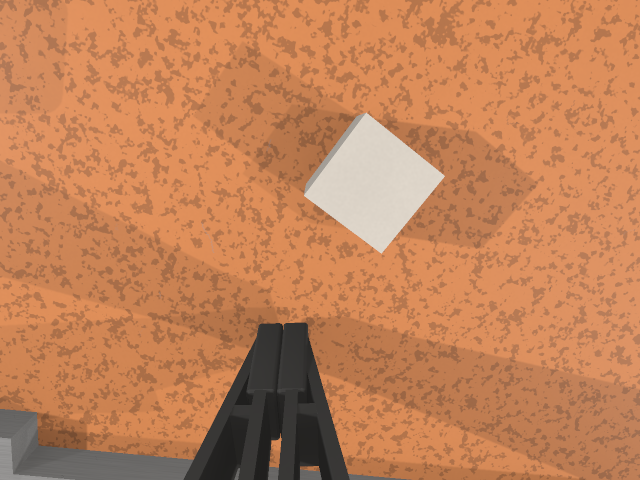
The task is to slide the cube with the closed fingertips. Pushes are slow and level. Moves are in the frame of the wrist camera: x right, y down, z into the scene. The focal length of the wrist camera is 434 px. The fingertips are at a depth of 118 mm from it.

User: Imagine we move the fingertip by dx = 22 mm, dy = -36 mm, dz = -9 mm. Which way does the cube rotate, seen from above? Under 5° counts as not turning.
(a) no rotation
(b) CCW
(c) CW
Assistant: b

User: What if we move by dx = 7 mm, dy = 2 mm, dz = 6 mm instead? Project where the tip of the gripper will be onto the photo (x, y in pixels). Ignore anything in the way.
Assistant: [309, 348]

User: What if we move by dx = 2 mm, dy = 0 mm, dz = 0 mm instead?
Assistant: [293, 345]
